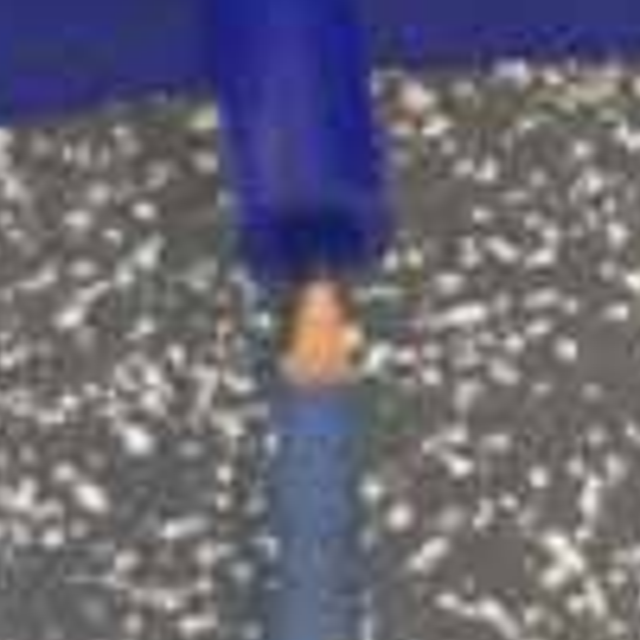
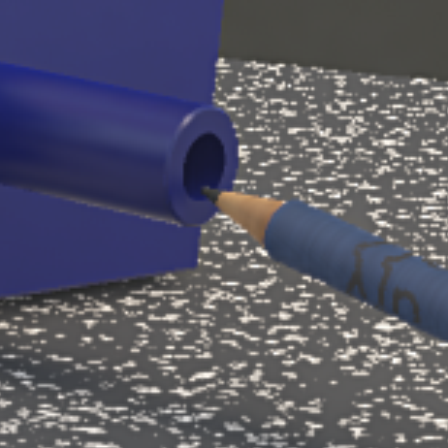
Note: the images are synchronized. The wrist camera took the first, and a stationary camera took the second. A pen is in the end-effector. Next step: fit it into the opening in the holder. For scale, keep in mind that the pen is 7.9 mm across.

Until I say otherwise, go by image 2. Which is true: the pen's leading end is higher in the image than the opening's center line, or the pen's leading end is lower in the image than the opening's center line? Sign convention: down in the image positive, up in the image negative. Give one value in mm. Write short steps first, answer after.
Leading end at (203, 190), opening at (204, 167)
Gap along the axis ≈ 0.2 mm
Pushed straight in, it lands at (202, 190)
Its miss has a component of 23.2 px down in the image
Scale that way ≈ 8.18 px/mm
Offset = 23.2 / 8.18 = 2.8 mm
=> 2.8
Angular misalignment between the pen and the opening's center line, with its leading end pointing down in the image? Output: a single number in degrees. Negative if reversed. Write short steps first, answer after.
Leading end at (203, 190)
30 mm back along its center line: (378, 273)
If it were straight, that would be at (405, 234)
The difference has a component of 43.4 px down in the image
At about 8.45 px/mm, that's 43.4 / 8.45 = 5.1 mm
Its tail end leans asin(5.1 / 30) = 10° that way, so its leading end points up in the image
=> -10
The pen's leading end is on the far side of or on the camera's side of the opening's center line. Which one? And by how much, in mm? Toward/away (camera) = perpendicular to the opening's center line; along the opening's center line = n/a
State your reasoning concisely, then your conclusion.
Image 2: leading end at (203, 190), opening at (204, 167)
Image 1: leading end at (320, 257), opening at (317, 238)
Let g be the gap along the axis, d the offset away from image 2's camera, and s the offset downward in image 2
s ≈ 2.8 mm
In image 2 it looks 0.5 mm out along the axis: 0.81 g + 0.58 d = 0.5
In image 1 it looks -0.1 mm across the axis (right is positive): 0.97 d - 0.26 s = -0.1
Solving: g = 0.2 mm, d = 0.6 mm
=> 0.6 mm to the far side
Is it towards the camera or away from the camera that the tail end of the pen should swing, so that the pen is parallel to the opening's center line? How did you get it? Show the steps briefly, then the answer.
If it were straight, the pen would be seen about 55° from end-on
It's seen about 50° from end-on
Its tail end leans 55 - 50 = 5° towards the camera, so its leading end points away from the camera
=> away
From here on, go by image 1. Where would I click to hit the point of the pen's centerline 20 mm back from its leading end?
(320, 448)
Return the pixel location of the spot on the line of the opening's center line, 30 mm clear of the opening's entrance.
(362, 514)
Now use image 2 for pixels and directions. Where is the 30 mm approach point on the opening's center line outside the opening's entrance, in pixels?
(405, 210)
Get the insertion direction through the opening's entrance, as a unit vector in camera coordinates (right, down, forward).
[-0.84, -0.16, 0.53]
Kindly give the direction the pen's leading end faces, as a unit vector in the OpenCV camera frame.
[-0.73, -0.31, 0.60]
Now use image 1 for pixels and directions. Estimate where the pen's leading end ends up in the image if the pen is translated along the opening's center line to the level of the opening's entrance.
(319, 255)
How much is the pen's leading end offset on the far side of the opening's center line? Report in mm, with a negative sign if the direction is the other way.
2.9
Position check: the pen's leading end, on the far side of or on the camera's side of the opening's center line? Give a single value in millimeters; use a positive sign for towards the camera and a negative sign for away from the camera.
-2.9
